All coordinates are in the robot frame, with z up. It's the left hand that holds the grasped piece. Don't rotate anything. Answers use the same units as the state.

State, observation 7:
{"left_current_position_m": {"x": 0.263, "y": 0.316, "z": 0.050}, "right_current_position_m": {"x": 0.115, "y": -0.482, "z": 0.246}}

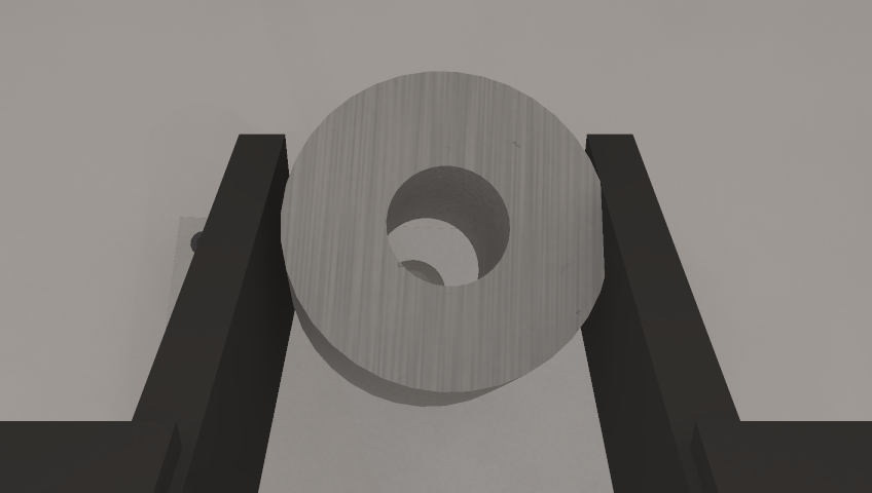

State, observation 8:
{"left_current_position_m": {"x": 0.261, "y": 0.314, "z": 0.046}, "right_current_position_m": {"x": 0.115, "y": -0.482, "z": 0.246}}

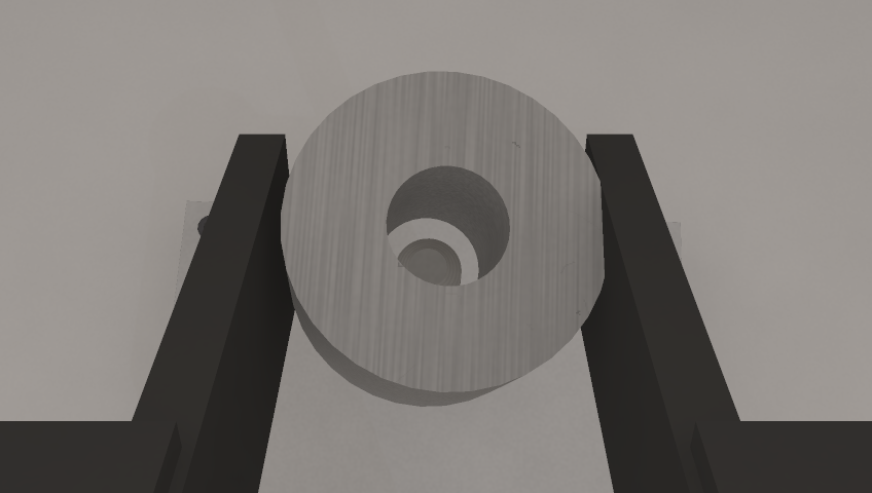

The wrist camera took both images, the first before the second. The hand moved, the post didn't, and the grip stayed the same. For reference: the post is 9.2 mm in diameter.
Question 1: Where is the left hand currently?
{"x": 0.261, "y": 0.314, "z": 0.046}
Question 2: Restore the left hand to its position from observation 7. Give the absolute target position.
{"x": 0.263, "y": 0.316, "z": 0.050}
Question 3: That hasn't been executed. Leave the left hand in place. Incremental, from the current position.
{"x": 0.000, "y": 0.000, "z": 0.000}
